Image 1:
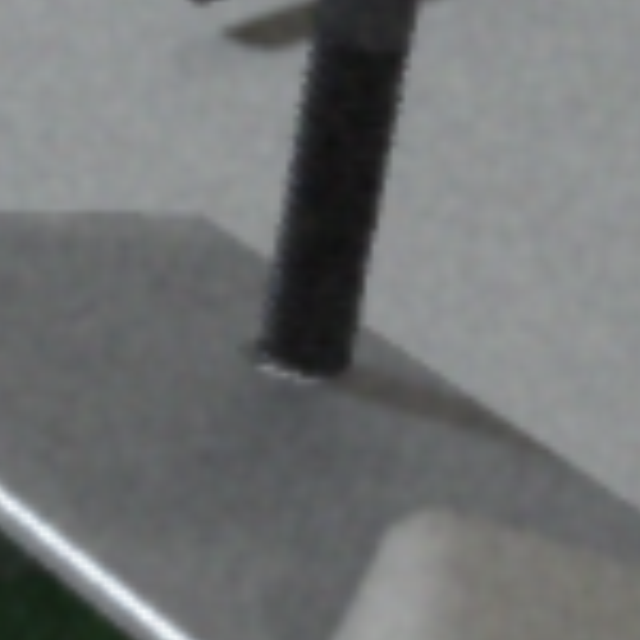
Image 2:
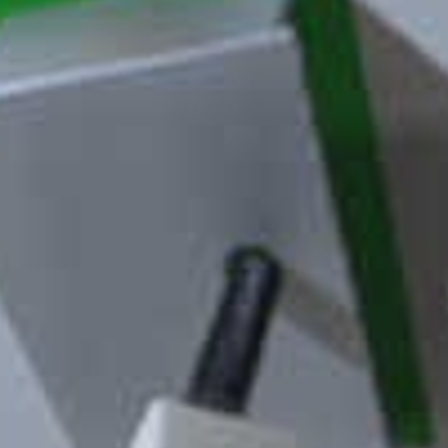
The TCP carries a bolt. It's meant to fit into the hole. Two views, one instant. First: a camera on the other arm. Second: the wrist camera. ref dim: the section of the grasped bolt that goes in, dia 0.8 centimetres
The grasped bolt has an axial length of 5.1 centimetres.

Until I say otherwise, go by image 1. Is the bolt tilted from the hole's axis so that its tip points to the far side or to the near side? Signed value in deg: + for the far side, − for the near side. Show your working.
Tip at x=302, y=358
20 mm back along its center line: x=346, y=121
If it were straight, that would be at x=357, y=118
The difference has a component of 4.8 px to the near side
At about 3.43 px/mm, that's 4.8 / 3.43 = 1.4 mm
Its rear end leans asin(1.4 / 20) = 4° that way, so its tip points to the far side
Answer: +4
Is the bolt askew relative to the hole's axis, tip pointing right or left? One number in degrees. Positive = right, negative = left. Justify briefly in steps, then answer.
Tip at x=302, y=358
20 mm back along its center line: x=346, y=121
If it were straight, that would be at x=357, y=118
The difference has a component of 10.2 px left
At about 12.87 px/mm, that's 10.2 / 12.87 = 0.8 mm
Its rear end leans asin(0.8 / 20) = 2° that way, so its tip points right
Answer: +2
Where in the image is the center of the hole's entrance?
x=289, y=360
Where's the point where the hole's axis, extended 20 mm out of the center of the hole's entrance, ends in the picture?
x=343, y=120
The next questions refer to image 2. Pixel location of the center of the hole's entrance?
x=251, y=270
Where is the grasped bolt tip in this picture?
x=257, y=274
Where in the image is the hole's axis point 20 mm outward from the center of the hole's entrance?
x=229, y=362
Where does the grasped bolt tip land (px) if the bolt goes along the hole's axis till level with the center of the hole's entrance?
x=257, y=272
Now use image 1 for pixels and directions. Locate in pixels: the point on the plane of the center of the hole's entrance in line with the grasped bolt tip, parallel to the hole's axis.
x=301, y=363
